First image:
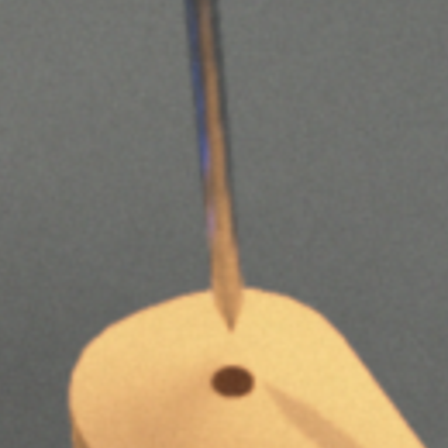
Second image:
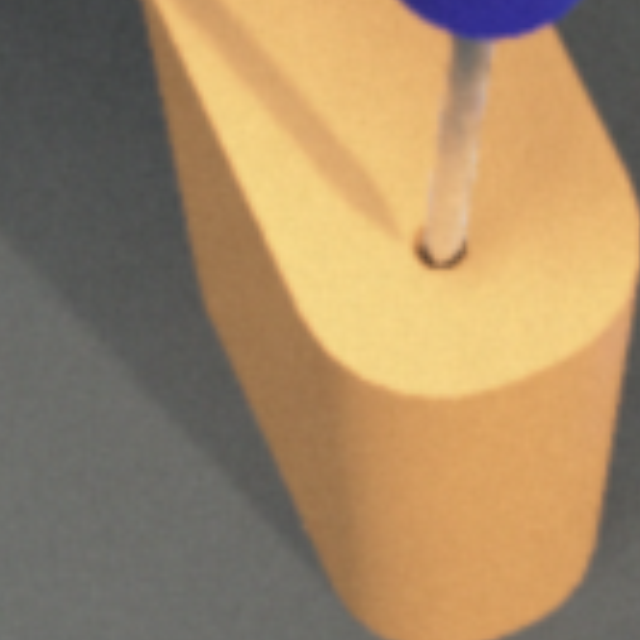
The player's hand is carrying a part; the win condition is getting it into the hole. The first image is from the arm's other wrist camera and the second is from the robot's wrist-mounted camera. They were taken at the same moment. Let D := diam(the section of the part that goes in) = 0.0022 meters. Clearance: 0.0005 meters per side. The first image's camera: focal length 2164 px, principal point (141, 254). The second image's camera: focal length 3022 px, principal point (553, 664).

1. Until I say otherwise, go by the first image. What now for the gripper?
Tilt the part's rear end 3.2° to the right, pivoting on its tip. Move the part 2 mm nearer to the camera. Then push it straight in.
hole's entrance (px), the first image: (233, 381)
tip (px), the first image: (231, 331)
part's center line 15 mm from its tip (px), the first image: (217, 176)
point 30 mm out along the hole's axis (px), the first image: (229, 51)
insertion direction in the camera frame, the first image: [0.04, 0.72, 0.69]
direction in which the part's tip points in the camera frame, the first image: [0.09, 0.71, 0.70]
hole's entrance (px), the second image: (439, 244)
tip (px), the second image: (440, 262)
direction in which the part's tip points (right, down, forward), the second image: [-0.09, 0.28, 0.96]
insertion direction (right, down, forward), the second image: [-0.04, 0.27, 0.96]
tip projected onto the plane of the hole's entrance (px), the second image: (440, 281)
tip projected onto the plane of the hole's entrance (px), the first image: (231, 358)
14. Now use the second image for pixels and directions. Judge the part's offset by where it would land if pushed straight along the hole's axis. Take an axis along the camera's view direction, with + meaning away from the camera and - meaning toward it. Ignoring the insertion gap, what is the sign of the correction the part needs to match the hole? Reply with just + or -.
+
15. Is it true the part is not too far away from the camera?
Yes
